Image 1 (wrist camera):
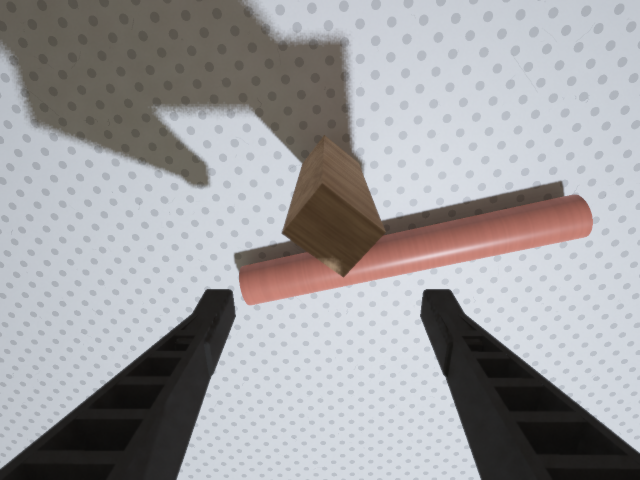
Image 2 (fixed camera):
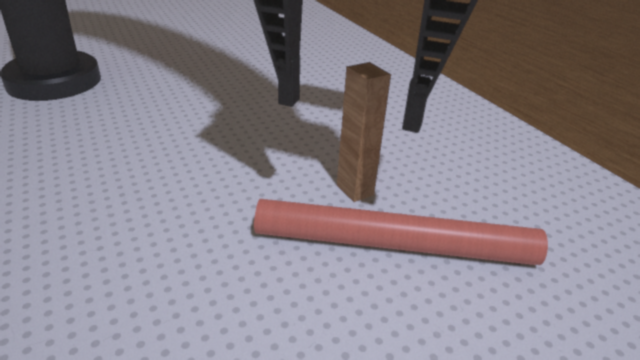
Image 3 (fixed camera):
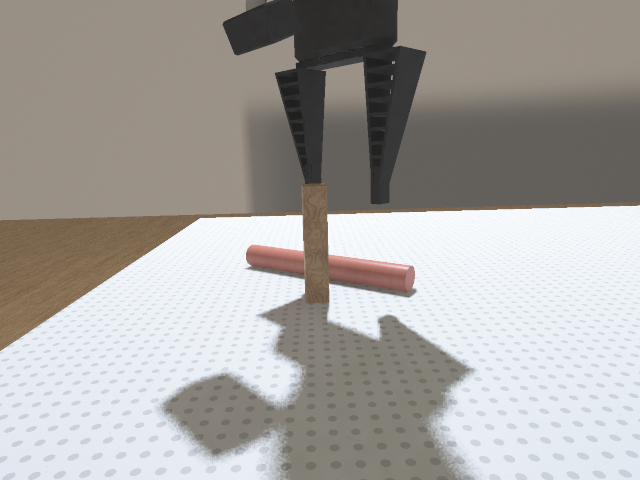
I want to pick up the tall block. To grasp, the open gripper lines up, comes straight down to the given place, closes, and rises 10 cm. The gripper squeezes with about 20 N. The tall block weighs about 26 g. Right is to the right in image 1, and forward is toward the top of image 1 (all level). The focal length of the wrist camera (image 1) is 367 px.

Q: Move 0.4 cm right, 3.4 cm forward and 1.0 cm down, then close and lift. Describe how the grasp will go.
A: It's held firmly, and lifts cleanly.

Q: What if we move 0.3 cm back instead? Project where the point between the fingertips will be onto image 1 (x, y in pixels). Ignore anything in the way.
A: (327, 311)

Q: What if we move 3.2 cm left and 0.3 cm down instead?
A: (241, 297)
